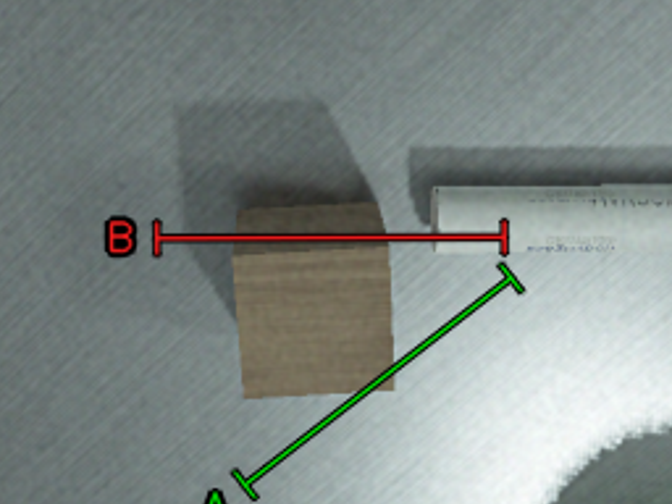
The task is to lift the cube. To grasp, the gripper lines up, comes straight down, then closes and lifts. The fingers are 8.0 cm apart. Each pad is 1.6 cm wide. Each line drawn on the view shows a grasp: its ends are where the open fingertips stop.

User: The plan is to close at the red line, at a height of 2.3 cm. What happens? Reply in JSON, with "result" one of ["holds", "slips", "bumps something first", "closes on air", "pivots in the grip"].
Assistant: {"result": "holds"}
